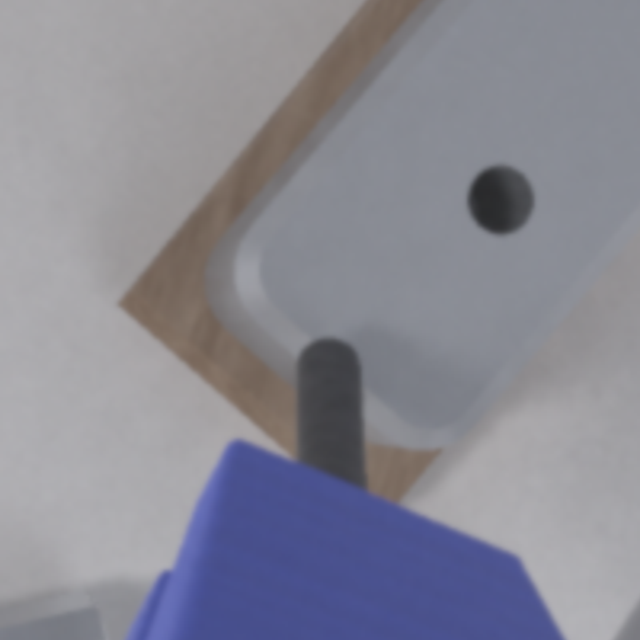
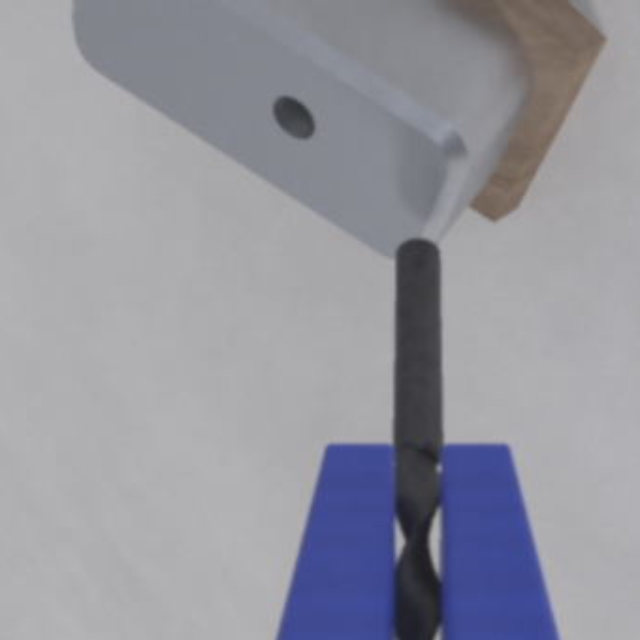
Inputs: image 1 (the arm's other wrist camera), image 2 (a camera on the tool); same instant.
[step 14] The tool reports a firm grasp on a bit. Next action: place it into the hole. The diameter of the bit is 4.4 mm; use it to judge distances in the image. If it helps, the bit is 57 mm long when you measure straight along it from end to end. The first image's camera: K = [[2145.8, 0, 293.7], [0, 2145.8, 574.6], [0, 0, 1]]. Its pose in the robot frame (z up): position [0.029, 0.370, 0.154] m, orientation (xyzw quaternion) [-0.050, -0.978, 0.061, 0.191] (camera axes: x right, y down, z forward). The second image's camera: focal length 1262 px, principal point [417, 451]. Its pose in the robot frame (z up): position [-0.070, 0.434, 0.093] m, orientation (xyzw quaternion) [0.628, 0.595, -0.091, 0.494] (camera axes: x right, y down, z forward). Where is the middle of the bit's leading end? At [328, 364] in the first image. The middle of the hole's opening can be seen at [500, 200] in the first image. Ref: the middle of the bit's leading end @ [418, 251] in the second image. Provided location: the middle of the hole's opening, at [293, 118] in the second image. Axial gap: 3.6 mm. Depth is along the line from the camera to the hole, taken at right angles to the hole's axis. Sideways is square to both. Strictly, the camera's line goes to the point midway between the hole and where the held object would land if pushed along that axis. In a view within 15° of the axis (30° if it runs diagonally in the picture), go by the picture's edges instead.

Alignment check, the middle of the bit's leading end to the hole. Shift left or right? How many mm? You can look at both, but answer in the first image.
13.0 mm right

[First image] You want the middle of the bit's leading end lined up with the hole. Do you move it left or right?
Right

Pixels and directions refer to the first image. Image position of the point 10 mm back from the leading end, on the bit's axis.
[330, 434]

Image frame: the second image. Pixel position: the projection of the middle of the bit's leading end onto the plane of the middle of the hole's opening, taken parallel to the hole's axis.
[436, 228]

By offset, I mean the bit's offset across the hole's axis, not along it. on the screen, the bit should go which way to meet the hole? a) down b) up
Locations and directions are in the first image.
b

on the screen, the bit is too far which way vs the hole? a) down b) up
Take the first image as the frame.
a

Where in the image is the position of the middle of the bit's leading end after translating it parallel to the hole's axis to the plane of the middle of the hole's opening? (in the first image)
[317, 364]

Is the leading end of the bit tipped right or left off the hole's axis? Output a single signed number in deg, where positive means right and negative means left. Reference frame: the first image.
10

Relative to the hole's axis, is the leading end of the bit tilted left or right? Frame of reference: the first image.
Right

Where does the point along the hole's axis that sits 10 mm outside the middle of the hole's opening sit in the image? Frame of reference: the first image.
[544, 187]

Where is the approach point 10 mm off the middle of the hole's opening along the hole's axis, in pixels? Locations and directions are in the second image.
[236, 178]

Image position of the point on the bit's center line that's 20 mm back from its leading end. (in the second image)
[418, 410]

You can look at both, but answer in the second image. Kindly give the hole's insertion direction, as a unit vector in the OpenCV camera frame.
[0.48, -0.70, 0.53]

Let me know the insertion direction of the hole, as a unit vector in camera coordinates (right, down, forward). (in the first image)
[-0.19, -0.09, 0.98]

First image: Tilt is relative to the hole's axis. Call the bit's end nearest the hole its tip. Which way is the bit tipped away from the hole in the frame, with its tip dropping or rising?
rising

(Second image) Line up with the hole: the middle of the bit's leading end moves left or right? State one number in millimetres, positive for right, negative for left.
-17.2

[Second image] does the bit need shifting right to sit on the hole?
no
